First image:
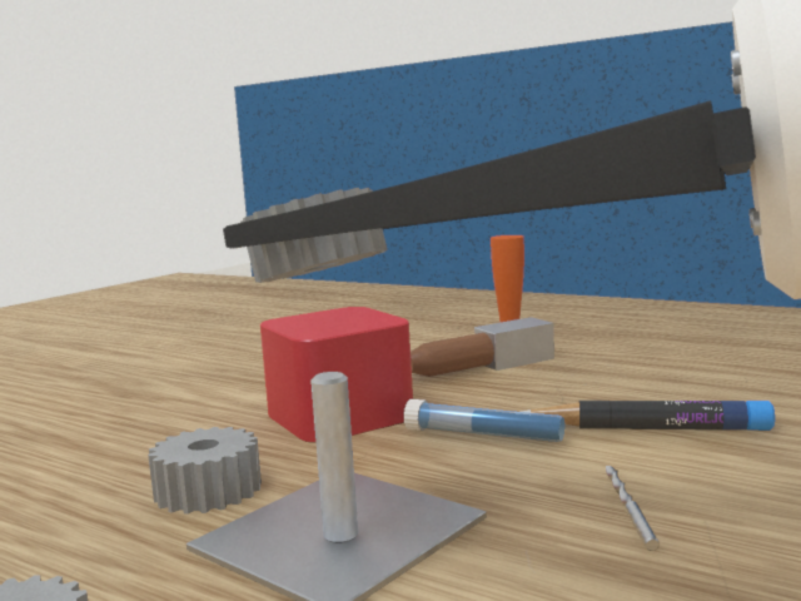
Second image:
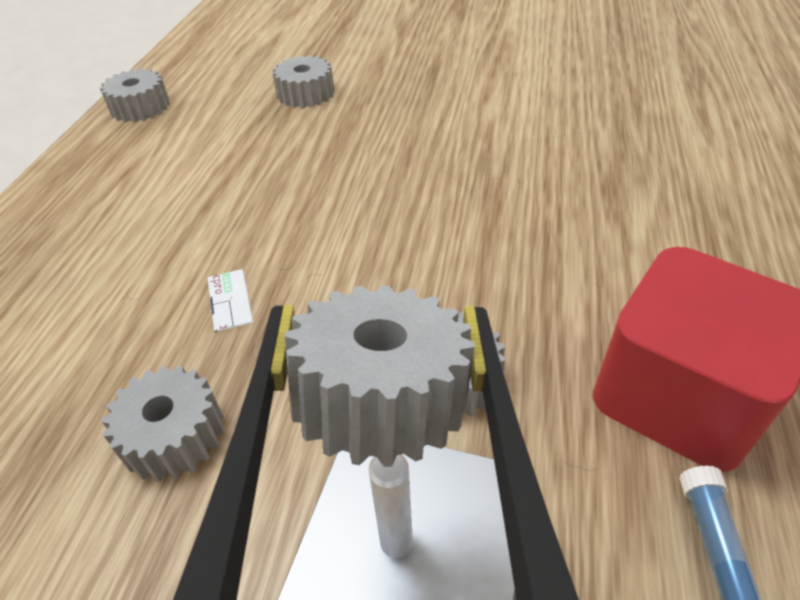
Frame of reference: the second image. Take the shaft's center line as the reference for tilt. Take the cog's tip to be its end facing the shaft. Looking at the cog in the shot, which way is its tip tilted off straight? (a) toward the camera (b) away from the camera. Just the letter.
a

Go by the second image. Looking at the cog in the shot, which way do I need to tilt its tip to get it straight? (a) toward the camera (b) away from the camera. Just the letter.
b

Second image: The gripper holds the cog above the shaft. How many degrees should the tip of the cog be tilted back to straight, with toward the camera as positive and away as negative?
-13.5°

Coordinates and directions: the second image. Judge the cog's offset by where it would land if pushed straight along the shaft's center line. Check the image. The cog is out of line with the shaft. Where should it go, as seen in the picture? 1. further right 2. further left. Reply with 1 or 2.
1

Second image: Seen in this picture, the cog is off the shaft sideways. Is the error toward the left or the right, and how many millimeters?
Toward the left, 0.6 mm

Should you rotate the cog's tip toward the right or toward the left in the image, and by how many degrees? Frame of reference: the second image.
Toward the right, 6.1°

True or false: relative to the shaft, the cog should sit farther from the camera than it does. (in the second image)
True

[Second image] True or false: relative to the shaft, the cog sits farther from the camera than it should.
False
